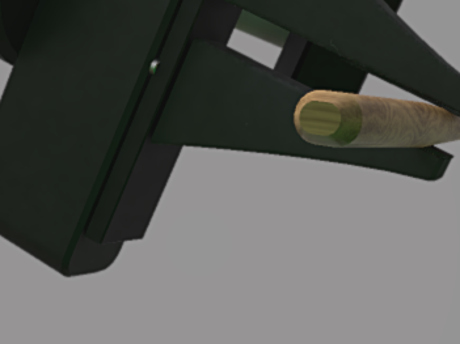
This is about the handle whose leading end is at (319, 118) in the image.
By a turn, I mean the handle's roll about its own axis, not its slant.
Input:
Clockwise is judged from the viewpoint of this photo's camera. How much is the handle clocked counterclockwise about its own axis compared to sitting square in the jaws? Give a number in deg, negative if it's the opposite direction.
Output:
18

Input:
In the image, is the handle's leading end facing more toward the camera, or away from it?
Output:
Toward

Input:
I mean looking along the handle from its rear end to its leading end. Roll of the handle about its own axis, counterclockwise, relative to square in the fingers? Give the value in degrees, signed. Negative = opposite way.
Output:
-18

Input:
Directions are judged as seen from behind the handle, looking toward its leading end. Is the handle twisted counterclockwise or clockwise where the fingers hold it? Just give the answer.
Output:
Clockwise
